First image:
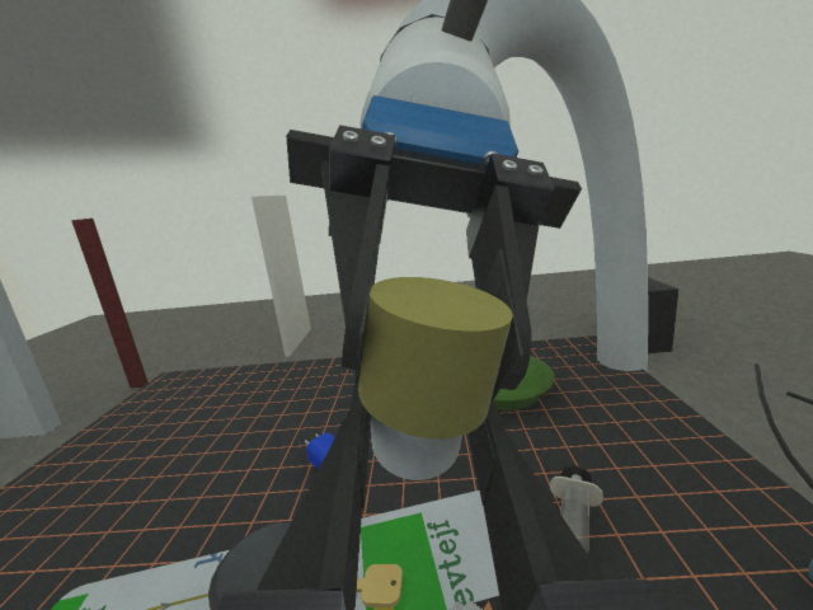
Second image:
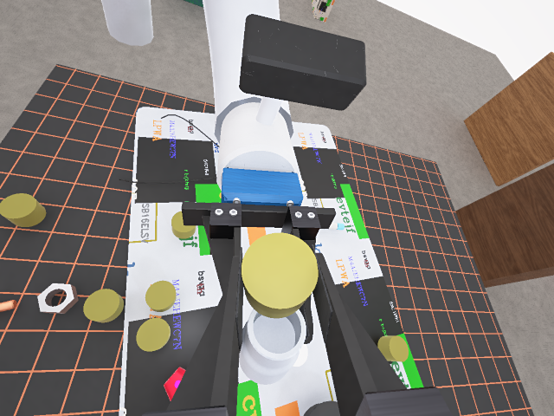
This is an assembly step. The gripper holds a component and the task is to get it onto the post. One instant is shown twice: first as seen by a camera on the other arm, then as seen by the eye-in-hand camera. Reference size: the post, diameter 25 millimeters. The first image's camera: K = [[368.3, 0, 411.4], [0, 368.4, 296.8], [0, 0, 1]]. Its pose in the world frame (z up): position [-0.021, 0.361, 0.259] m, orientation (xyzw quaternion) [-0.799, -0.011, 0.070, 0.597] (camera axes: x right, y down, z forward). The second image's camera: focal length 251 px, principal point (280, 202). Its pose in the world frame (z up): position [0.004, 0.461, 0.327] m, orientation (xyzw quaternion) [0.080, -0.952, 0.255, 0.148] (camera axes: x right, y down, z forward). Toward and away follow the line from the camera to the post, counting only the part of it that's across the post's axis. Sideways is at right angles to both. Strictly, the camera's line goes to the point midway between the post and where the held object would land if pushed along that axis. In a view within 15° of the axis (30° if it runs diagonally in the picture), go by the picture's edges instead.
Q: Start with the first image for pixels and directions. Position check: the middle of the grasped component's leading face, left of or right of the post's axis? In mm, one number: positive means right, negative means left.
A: 1.1
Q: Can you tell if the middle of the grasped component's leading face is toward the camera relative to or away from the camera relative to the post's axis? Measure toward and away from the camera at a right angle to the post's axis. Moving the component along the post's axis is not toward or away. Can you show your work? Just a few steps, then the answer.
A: The first image: leading end at (423, 394), post at (421, 355)
The second image: leading end at (276, 283), post at (277, 326)
Let g be the gap along the axis, d the offset away from the first image's camera, and s the offset to the right in the first image
s ≈ 1.1 mm
In the first image it looks -8.6 mm out along the axis: 0.75 g + 0.66 d = -8.6
In the second image it looks 15.2 mm out along the axis: 0.37 g - 0.84 d - 0.4 s = 15.2
Solving: g = 3.5 mm, d = -17.1 mm
Answer: toward
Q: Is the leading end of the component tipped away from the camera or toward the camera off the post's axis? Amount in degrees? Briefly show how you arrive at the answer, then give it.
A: If it were straight, the component would be seen about 43° from end-on
It's seen about 56° from end-on
Its rear end leans 56 - 43 = 13° away from the camera, so its leading end points toward the camera
Answer: toward, 13 degrees
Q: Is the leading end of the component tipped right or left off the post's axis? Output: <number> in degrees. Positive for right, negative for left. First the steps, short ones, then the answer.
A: Leading end at (423, 394)
20 mm back along its center line: (438, 313)
If it were straight, that would be at (428, 323)
The difference has a component of 9.6 px right
At about 4.94 px/mm, that's 9.6 / 4.94 = 1.9 mm
Its rear end leans asin(1.9 / 20) = 5° that way, so its leading end points left
Answer: -5
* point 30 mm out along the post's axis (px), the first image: (427, 255)
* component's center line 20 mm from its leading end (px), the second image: (279, 270)
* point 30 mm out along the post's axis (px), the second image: (292, 293)
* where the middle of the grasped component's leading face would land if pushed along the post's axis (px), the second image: (274, 287)
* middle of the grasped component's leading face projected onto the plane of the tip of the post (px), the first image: (422, 405)
